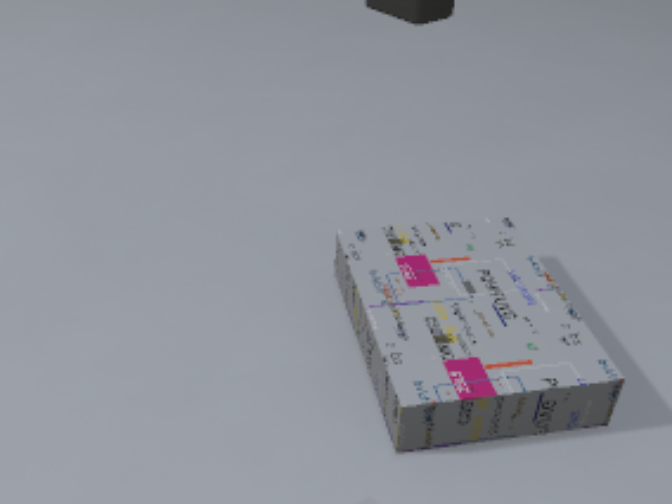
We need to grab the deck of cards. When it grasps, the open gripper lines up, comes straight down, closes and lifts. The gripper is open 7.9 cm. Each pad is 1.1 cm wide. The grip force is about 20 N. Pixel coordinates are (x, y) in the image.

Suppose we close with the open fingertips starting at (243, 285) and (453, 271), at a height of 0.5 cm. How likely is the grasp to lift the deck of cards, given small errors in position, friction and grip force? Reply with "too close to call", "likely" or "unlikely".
unlikely
